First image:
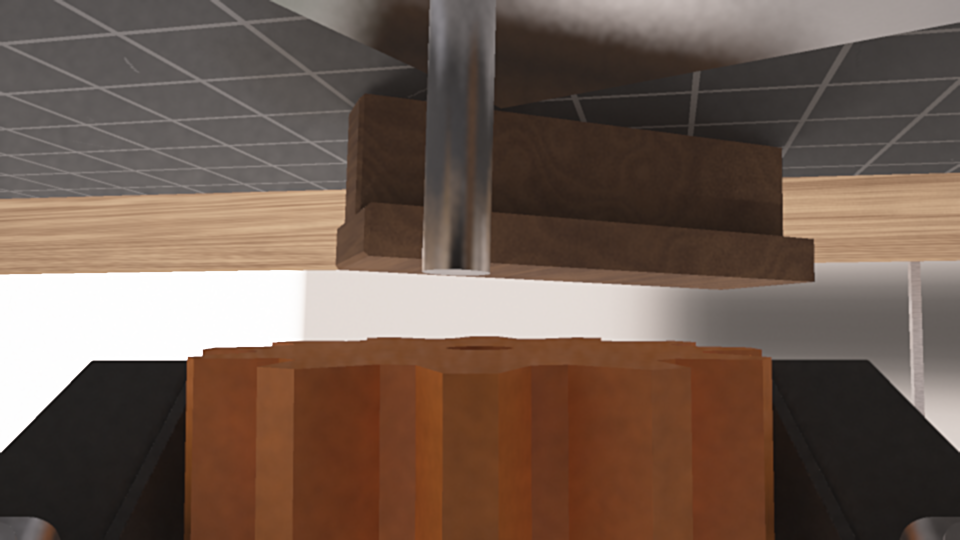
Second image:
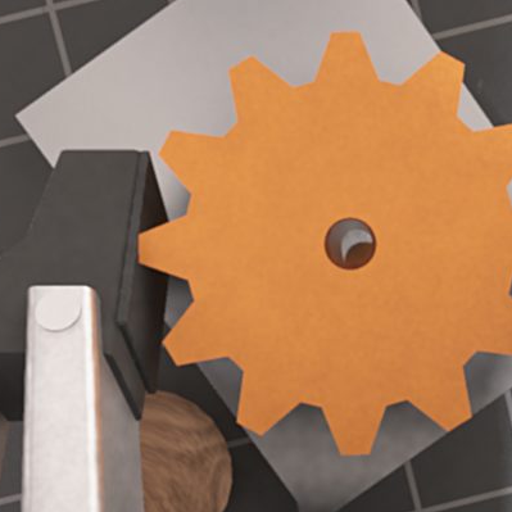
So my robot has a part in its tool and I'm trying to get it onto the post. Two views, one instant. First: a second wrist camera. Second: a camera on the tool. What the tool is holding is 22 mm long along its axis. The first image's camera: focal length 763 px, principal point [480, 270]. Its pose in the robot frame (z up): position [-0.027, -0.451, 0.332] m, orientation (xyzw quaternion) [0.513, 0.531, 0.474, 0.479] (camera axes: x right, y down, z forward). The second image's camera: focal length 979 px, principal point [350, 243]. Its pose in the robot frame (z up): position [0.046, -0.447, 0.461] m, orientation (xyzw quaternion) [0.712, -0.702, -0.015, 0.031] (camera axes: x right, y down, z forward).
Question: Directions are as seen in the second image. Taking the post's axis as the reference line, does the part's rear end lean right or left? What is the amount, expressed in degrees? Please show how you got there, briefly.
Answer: Leading end at [350, 240]
20 mm back along its center line: [350, 243]
If it were straight, that would be at [354, 252]
The difference has a component of 4.0 px left
At about 8.98 px/mm, that's 4.0 / 8.98 = 0.4 mm
Its rear end leans asin(0.4 / 20) = 1° that way, so its leading end points right
Answer: left, 1 degree
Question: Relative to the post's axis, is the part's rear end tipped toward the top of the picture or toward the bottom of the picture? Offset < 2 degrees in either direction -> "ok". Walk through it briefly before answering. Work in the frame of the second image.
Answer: Leading end at [350, 240]
20 mm back along its center line: [350, 243]
If it were straight, that would be at [354, 252]
The difference has a component of 8.6 px toward the top of the picture
At about 8.96 px/mm, that's 8.6 / 8.96 = 1.0 mm
Its rear end leans asin(1.0 / 20) = 3° that way, so its leading end points toward the bottom of the picture
Answer: up
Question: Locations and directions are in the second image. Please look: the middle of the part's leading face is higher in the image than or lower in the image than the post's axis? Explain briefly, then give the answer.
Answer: Leading end at [350, 240], post at [364, 261]
Gap along the axis ≈ 6.0 mm
Pushed straight on, it lands at [349, 238]
Its miss has a component of 23.3 px toward the top of the picture
Scale that way ≈ 7.23 px/mm
Offset = 23.3 / 7.23 = 3.2 mm
Answer: higher
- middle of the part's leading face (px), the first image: [479, 348]
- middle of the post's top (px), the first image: [456, 272]
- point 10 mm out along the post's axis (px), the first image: [452, 397]
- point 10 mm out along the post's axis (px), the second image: [367, 267]
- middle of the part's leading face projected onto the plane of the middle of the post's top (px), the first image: [481, 276]
